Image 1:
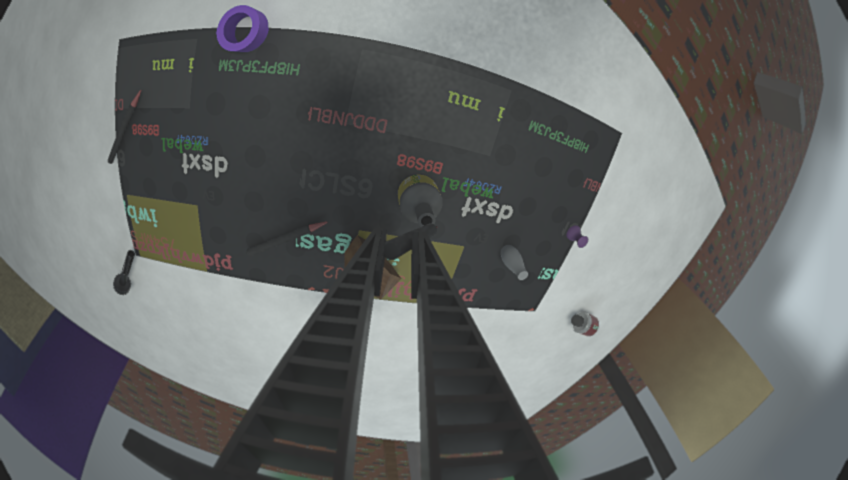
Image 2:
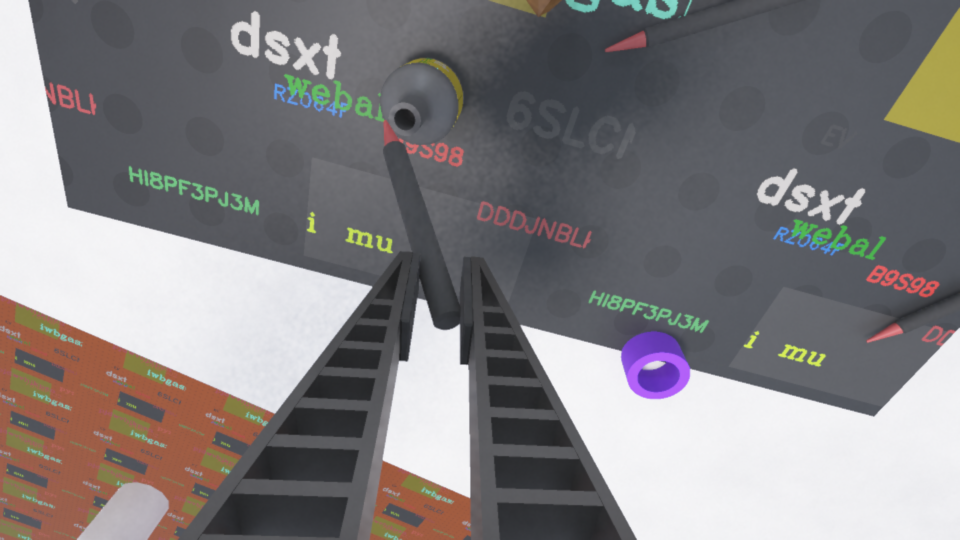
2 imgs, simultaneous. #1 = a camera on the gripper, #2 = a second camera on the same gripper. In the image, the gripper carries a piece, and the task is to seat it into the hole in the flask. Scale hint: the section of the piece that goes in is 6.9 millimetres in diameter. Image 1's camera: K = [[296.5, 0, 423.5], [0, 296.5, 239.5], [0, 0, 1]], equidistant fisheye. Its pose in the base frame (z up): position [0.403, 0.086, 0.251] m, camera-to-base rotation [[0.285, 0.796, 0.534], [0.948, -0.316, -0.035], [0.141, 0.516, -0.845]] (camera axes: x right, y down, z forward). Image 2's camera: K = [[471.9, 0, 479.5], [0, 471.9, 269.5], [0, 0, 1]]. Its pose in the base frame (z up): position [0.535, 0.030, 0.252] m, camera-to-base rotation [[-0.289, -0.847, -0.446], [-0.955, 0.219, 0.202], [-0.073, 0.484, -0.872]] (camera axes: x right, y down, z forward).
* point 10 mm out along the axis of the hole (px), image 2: (399, 124)
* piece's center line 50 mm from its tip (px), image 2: (412, 208)
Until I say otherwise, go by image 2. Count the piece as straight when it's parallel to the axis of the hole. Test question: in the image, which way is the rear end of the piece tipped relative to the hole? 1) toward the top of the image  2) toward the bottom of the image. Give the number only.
2
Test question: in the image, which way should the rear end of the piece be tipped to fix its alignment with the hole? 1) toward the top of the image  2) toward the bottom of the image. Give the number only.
1
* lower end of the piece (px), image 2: (385, 121)
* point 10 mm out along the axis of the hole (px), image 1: (428, 227)
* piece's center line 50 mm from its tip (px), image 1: (418, 236)
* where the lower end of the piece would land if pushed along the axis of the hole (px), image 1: (434, 221)
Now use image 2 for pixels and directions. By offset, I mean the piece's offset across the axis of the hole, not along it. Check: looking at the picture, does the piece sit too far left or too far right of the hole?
Too far left
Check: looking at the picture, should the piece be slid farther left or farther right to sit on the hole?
Farther right
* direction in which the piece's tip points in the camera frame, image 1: [0.24, -0.14, 0.96]
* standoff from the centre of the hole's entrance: 8.7 mm
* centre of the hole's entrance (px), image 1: (426, 220)
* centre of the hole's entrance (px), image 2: (404, 119)
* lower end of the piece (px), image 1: (436, 227)
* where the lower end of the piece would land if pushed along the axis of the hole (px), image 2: (390, 117)
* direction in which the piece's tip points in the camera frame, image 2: [-0.30, -0.76, 0.58]
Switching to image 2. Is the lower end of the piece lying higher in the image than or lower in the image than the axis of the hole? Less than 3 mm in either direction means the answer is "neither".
neither
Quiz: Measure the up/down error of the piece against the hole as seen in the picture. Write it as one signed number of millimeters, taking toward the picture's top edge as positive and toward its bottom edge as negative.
+0.9 mm
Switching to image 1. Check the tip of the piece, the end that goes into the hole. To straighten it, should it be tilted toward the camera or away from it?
Toward the camera
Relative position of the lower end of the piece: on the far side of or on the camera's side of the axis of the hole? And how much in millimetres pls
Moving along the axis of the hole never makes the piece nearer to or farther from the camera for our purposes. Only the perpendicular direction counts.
far side, 2.6 mm
